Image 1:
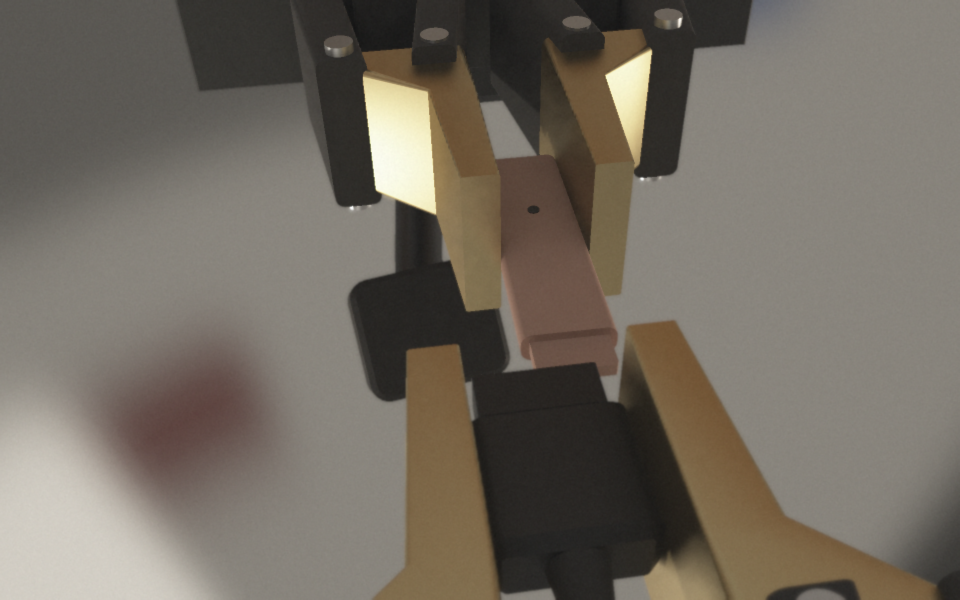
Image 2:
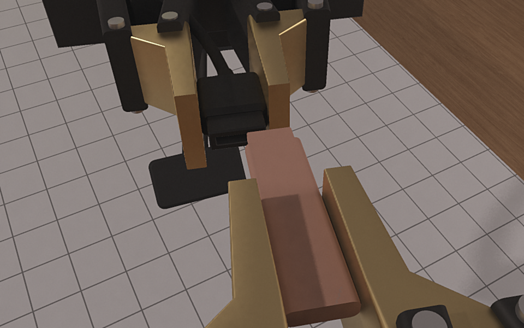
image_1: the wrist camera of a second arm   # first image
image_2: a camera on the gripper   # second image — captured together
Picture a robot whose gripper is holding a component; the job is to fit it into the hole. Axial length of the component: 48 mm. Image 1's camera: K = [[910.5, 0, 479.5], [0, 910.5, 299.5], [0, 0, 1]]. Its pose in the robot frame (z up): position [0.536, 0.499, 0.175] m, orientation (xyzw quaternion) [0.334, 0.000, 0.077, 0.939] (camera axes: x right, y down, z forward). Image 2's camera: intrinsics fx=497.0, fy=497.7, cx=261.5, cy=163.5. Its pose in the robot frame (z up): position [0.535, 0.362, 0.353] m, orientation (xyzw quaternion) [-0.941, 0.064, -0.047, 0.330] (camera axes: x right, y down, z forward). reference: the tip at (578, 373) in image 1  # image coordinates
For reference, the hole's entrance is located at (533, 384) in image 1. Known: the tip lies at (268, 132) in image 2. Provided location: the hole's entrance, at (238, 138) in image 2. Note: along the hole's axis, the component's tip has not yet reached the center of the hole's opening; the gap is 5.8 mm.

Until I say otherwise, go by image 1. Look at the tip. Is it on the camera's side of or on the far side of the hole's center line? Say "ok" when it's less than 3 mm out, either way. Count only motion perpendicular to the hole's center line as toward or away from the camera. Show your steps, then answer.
Tip at (578, 373), hole at (533, 384)
Gap along the axis ≈ 5.8 mm
Pushed straight in, it lands at (588, 408)
Its miss has a component of 38.2 px away from the camera
Scale that way ≈ 5.7 px/mm
Offset = 38.2 / 5.7 = 6.7 mm
So: Far side
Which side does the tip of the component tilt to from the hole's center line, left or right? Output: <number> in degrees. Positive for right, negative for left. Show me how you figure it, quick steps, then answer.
Tip at (578, 373)
30 mm back along its center line: (536, 233)
If it were straight, that would be at (534, 229)
The difference has a component of 0.8 px right
At about 6.76 px/mm, that's 0.8 / 6.76 = 0.1 mm
Its tail end leans asin(0.1 / 30) = 0° that way
So: 0
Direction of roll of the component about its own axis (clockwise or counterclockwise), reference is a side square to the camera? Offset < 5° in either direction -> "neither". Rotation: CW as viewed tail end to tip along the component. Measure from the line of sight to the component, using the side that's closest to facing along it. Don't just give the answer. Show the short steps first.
Across its tip, its midline runs from (539, 378) to (617, 369)
Square to the camera, that would run from (540, 384) to (616, 362)
So it's rolled about 14° counterclockwise
So: Counterclockwise
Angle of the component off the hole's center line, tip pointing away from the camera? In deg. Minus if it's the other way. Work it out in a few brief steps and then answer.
Tip at (578, 373)
30 mm back along its center line: (536, 233)
If it were straight, that would be at (534, 229)
The difference has a component of 4.4 px away from the camera
At about 5.29 px/mm, that's 4.4 / 5.29 = 0.8 mm
Its tail end leans asin(0.8 / 30) = 2° that way, so its tip points towards the camera
So: -2
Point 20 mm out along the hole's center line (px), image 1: (505, 273)
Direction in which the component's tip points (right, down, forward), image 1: [0.12, 0.63, -0.76]
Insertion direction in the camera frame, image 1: [0.13, 0.65, -0.75]
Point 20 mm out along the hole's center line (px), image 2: (249, 196)
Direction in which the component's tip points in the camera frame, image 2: [-0.17, -0.64, 0.75]
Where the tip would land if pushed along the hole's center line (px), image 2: (264, 118)
